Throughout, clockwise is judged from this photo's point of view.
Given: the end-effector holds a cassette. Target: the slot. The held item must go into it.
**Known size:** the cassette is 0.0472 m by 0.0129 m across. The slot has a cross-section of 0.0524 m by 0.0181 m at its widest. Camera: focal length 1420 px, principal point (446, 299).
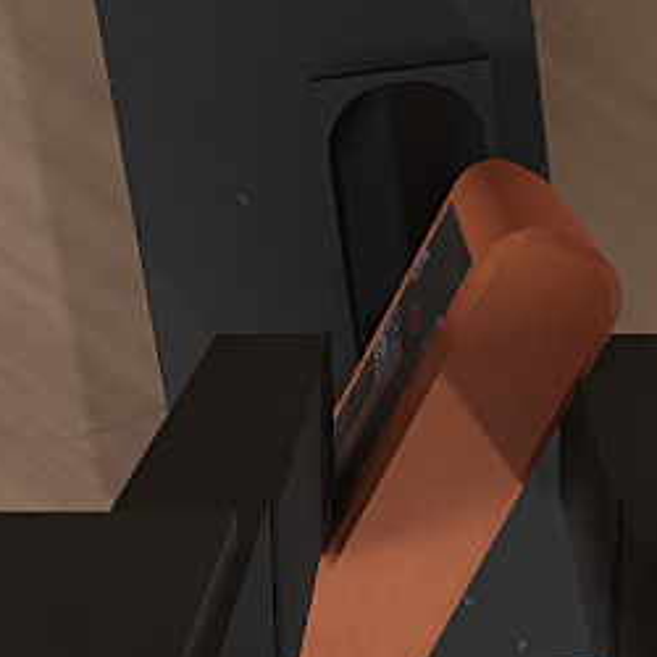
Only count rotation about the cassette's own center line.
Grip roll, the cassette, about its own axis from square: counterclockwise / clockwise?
Clockwise

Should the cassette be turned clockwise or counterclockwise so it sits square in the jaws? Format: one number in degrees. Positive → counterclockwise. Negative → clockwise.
27.7
